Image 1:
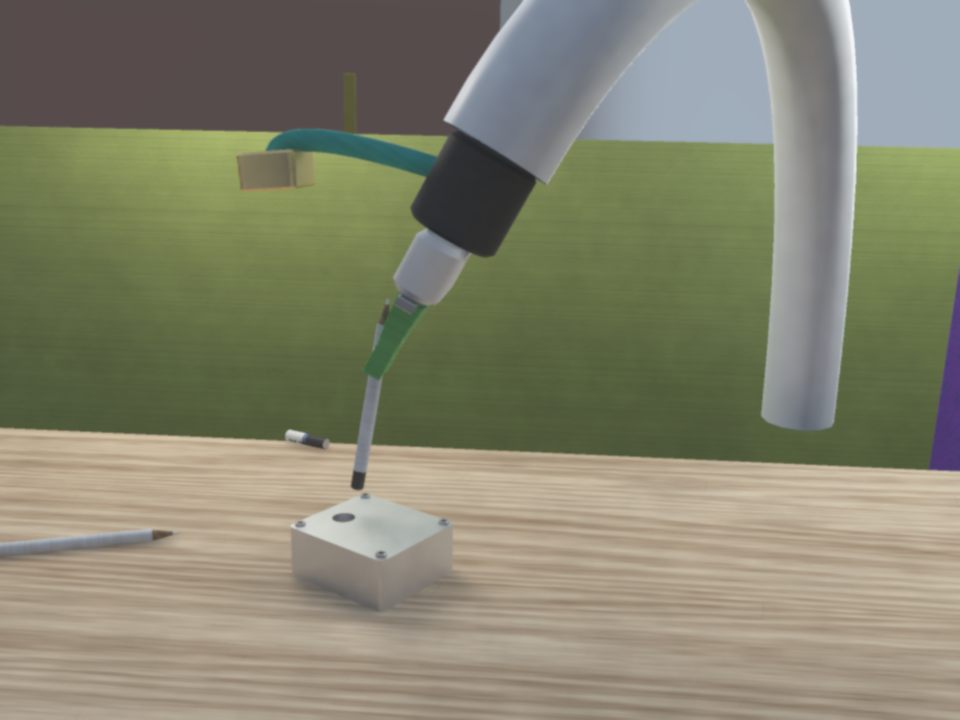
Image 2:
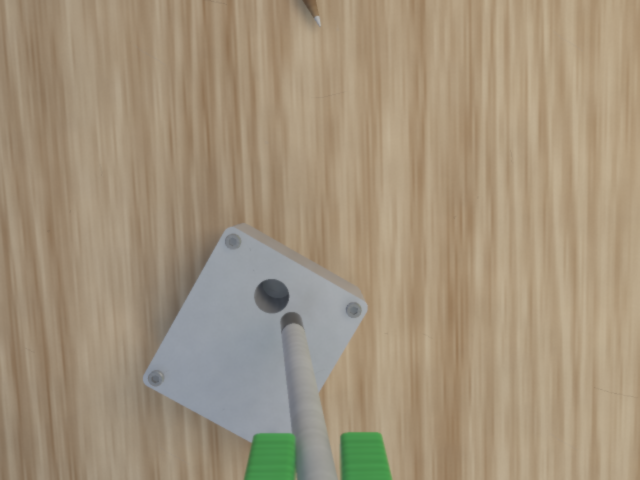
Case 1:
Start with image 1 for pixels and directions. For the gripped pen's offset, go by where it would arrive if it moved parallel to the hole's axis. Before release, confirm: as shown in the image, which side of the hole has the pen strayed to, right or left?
Right

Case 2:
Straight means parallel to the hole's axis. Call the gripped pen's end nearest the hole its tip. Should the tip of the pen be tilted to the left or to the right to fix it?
The tip should be tilted to the right.

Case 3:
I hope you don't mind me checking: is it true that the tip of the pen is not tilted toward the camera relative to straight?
No

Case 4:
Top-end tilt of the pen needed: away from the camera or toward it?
The top end needs tilting 4° toward the camera.

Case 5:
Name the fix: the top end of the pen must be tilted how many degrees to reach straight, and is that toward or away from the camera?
4 degrees toward the camera

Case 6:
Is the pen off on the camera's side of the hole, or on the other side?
the other side

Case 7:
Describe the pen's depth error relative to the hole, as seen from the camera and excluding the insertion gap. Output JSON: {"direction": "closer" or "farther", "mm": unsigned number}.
{"direction": "farther", "mm": 7.2}
